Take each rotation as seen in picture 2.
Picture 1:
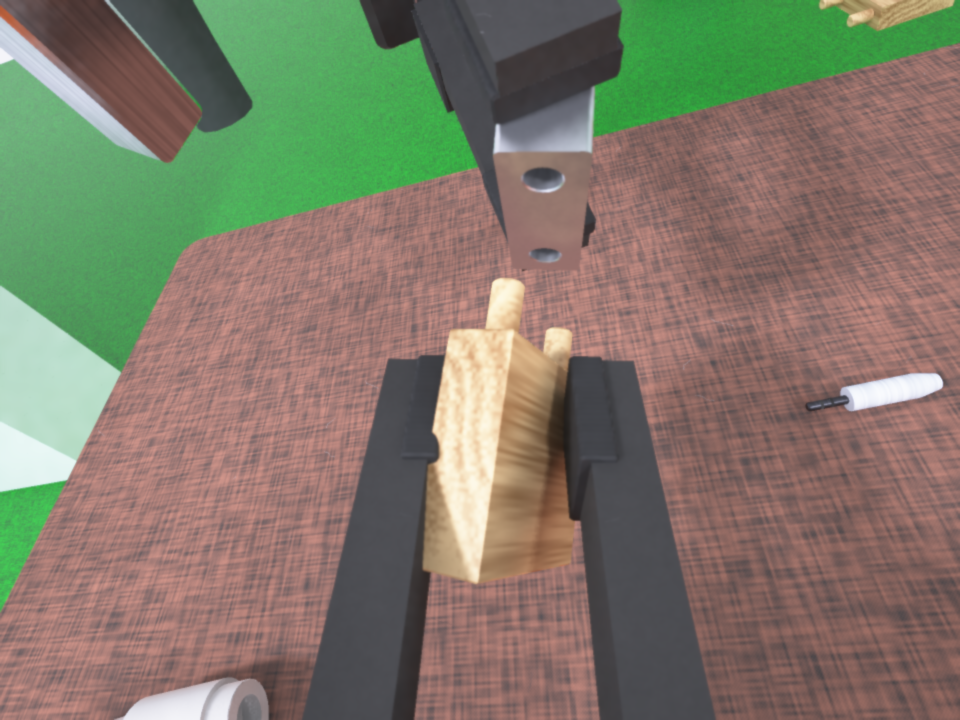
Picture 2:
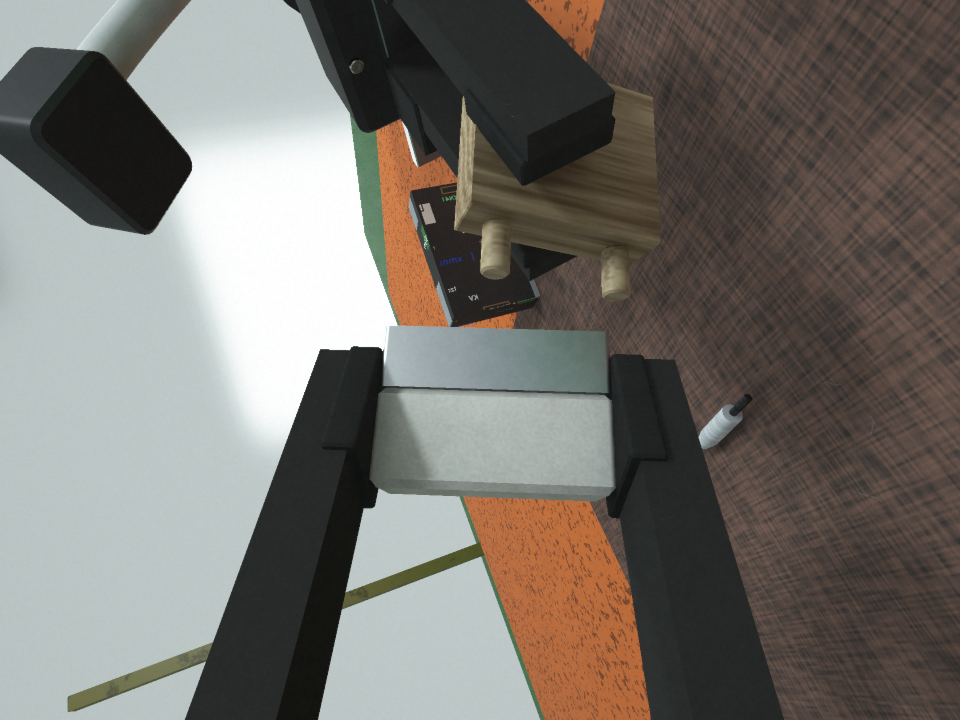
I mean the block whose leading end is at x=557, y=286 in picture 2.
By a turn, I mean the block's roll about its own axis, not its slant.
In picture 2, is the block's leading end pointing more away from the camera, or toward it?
toward
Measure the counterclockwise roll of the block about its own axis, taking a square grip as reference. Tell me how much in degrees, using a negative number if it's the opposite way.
-24.5
